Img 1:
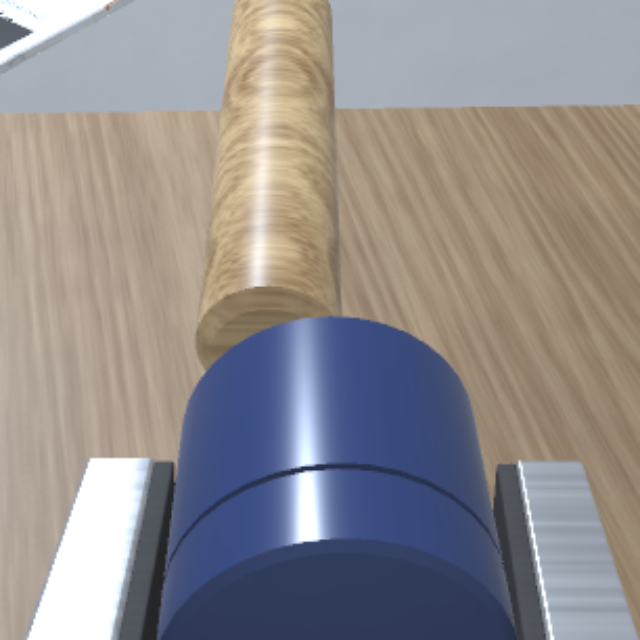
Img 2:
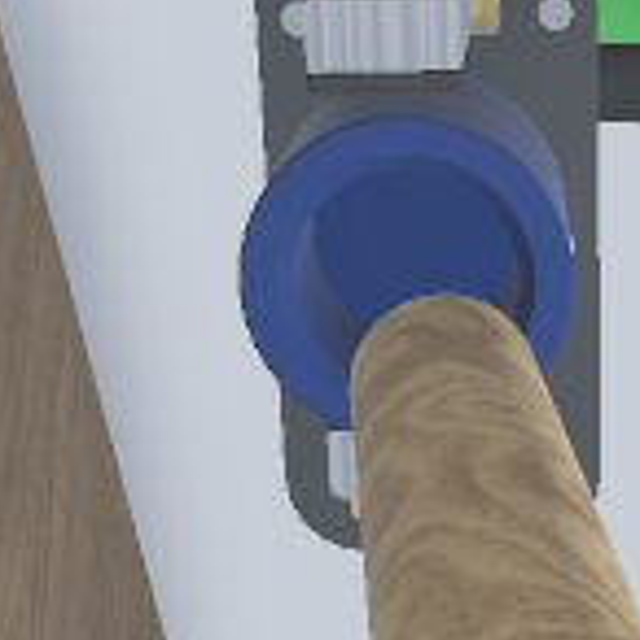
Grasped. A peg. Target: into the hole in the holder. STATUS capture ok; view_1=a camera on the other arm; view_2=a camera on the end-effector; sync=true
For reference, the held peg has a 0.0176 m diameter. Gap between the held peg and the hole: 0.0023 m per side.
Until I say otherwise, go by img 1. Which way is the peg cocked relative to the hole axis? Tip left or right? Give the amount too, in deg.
Left, 1°
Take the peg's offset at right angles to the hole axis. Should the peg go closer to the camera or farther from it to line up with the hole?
Farther
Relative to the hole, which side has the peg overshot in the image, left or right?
Left
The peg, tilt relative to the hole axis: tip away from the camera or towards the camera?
Away
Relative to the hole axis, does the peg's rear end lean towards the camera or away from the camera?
Towards
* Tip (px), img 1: (268, 354)
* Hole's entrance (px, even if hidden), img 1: (329, 435)
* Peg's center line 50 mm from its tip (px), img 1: (277, 129)
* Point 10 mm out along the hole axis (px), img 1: (326, 380)
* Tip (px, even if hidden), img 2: (442, 380)
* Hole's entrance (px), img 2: (405, 284)
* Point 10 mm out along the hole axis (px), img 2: (400, 310)
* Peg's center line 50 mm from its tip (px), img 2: (488, 568)
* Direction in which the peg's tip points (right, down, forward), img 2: [-0.10, -0.36, 0.93]
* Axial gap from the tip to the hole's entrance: 10 mm
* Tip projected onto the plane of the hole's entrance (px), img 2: (445, 351)
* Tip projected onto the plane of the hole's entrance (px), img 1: (267, 410)
